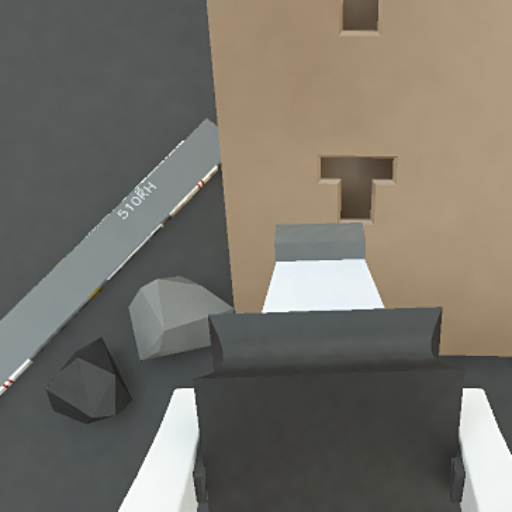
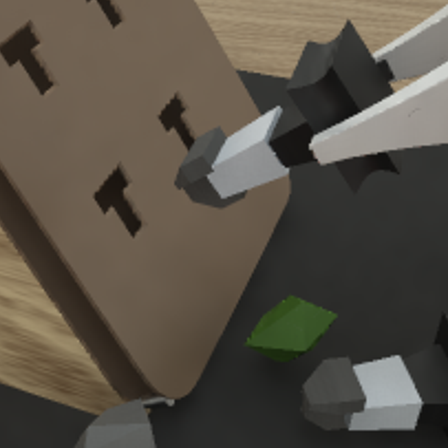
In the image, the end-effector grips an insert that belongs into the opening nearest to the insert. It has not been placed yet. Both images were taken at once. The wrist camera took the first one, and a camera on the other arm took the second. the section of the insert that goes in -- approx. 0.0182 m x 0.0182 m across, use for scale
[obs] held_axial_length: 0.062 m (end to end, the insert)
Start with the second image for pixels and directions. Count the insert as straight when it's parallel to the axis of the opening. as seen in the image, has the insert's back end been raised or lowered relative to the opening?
it's been raised.
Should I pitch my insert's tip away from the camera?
Yes.
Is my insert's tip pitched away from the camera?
No.
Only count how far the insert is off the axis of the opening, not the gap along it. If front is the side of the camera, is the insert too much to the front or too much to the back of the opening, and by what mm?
Too much to the front, 9.0 mm.
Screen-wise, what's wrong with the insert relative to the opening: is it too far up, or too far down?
It's too far down on the screen.
